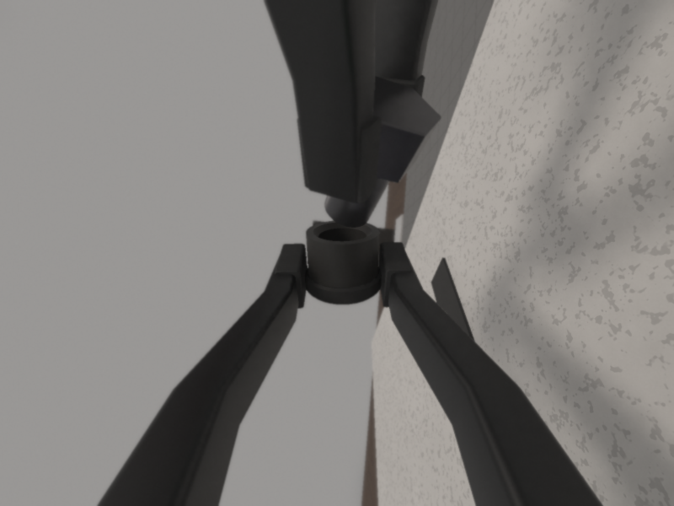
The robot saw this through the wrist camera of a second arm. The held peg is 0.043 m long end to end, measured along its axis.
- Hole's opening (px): [342, 230]
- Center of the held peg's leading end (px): [347, 208]
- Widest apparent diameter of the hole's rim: 48 px
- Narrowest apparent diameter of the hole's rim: 16 px
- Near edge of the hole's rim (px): [342, 239]
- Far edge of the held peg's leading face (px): [351, 193]
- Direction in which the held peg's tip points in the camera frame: [-0.27, 0.57, 0.78]
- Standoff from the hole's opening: 8 mm
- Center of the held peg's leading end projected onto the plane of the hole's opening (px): [347, 228]
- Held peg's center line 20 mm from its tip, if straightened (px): [347, 154]
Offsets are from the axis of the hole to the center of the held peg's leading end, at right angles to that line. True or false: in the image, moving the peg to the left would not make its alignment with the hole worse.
True
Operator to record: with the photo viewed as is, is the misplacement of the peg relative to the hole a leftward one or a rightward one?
Rightward
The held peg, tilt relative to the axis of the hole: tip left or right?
Left
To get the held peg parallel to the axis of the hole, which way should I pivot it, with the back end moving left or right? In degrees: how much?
18° left
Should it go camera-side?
Yes.
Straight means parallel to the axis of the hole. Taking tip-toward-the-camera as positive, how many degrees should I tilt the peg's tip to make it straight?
30 degrees
